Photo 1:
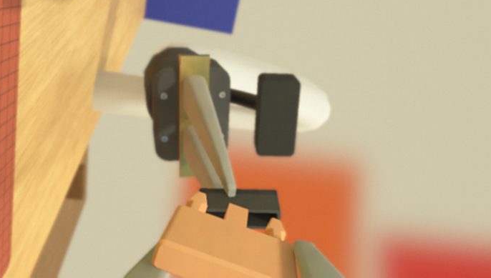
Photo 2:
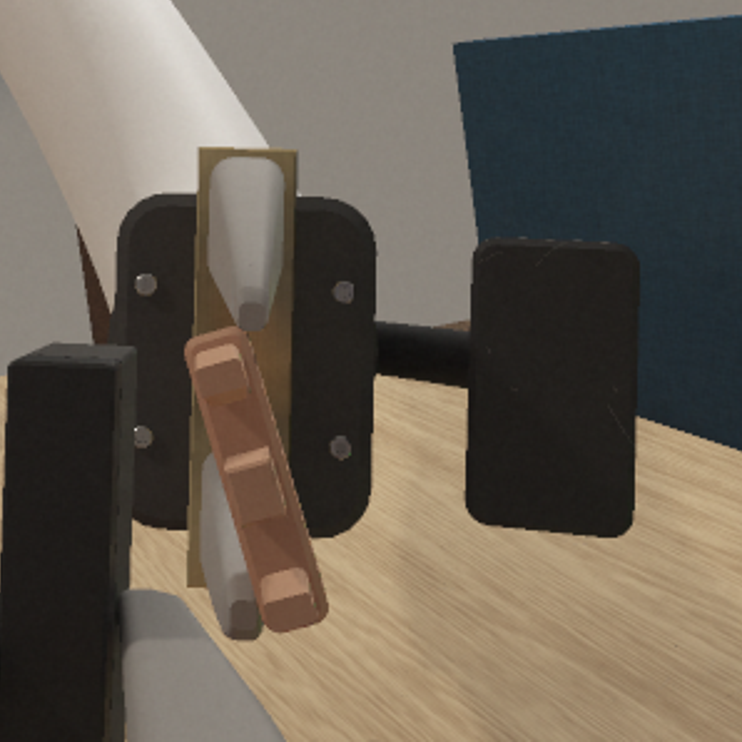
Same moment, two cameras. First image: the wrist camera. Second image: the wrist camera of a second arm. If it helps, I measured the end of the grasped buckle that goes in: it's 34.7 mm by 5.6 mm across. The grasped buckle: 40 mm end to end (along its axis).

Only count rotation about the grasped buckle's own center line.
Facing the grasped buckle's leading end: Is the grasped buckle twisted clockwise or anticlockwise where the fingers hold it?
anticlockwise

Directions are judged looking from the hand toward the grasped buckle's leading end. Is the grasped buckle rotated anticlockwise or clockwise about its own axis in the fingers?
clockwise

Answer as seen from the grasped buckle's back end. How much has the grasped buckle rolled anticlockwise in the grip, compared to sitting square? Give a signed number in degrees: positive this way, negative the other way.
-18.4

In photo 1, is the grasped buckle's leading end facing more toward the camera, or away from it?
away

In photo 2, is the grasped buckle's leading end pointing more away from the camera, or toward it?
toward
